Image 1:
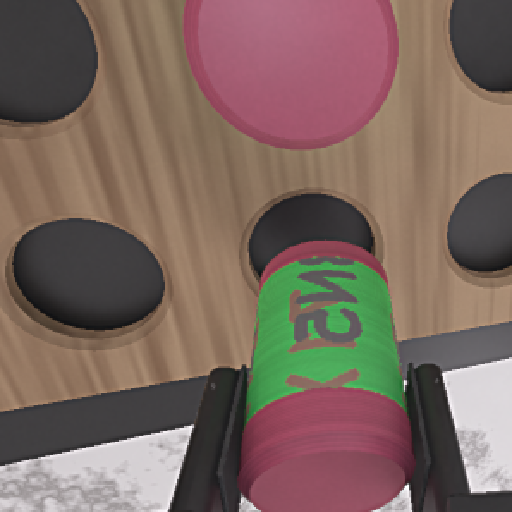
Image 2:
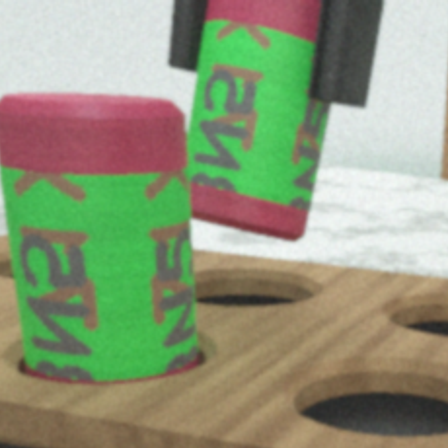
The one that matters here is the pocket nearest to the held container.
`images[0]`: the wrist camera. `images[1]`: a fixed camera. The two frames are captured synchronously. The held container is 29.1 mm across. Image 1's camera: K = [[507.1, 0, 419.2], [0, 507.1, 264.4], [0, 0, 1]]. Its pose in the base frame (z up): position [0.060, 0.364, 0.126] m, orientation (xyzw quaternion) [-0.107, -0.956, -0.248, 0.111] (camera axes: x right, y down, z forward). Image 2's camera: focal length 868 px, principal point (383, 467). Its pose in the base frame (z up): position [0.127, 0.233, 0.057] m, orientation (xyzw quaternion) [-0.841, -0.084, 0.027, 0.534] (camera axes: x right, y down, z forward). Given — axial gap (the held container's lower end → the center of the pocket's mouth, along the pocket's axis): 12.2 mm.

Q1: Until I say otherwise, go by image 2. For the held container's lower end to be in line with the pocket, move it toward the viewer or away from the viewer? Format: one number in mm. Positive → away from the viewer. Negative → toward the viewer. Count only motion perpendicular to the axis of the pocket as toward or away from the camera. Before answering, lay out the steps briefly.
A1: Image 2: leading end at (239, 230), pocket at (243, 286)
Image 1: leading end at (325, 283), pocket at (314, 256)
Let g be the gap along the axis, d the offset away from image 2's camera, and s the offset to the right in image 2
s ≈ -0.6 mm
In image 2 it looks 12.3 mm out along the axis: 0.97 g + 0.24 d = 12.3
In image 1 it looks 6.7 mm out along the axis: 0.44 g + 0.83 d + 0.35 s = 6.7
Solving: g = 12.2 mm, d = 1.8 mm
Answer: -1.8
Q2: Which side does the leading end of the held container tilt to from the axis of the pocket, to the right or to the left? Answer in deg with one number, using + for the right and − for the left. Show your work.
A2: Leading end at (239, 230)
30 mm back along its center line: (265, 90)
If it were straight, that would be at (235, 84)
The difference has a component of 29.7 px to the right
At about 4.75 px/mm, that's 29.7 / 4.75 = 6.3 mm
Its tail end leans asin(6.3 / 30) = 12° that way, so its leading end points to the left
Answer: -12
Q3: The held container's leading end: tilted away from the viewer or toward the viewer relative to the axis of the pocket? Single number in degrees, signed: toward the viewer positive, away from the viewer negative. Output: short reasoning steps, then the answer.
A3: If it were straight, the held container would be seen about 80° from end-on
It's seen about 89° from end-on
Its tail end leans 89 - 80 = 9° away from the viewer, so its leading end points toward the viewer
Answer: 9
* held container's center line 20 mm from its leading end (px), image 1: (326, 350)
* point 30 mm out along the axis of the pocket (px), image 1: (327, 320)
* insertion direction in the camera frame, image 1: [-0.27, -0.45, 0.85]
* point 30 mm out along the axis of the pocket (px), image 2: (240, 146)
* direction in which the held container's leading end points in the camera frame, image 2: [-0.22, 0.95, 0.23]
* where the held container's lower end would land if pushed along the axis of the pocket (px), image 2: (241, 284)
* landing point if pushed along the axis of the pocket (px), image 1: (320, 260)
